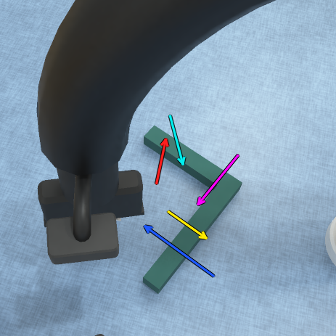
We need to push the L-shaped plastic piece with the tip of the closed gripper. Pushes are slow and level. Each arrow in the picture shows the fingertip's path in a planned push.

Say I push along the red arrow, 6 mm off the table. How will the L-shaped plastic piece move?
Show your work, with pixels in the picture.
The push goes from (156, 183) to (165, 139).
In the picture, it goes mostly up.
The center of mass is at (190, 200).
The push's line passes left of the center of mass.
Pushing up, left of the center of mass, turns it clockwise.
Answer: It slides, and turns clockwise by about 15° (seen from above).
